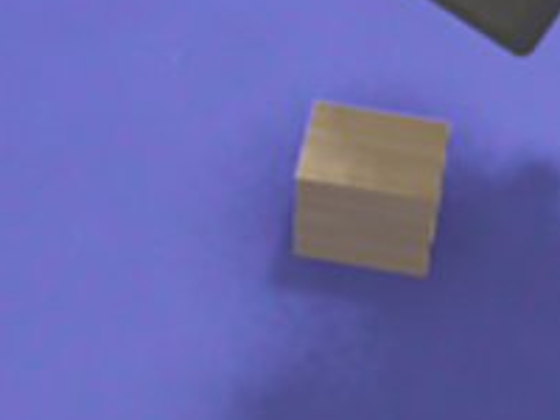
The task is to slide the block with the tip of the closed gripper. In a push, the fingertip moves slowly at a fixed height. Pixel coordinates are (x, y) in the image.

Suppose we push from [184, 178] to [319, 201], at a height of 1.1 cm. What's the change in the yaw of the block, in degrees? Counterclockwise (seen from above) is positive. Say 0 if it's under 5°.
0
